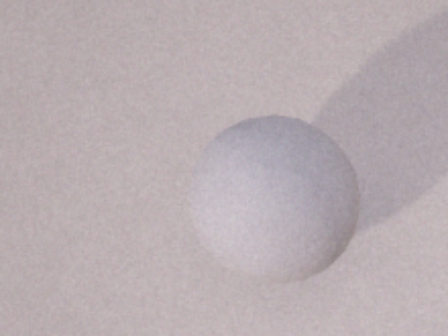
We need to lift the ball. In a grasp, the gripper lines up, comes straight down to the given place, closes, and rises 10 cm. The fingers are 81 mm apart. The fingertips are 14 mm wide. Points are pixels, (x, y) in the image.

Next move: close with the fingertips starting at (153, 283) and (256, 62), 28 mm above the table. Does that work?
No
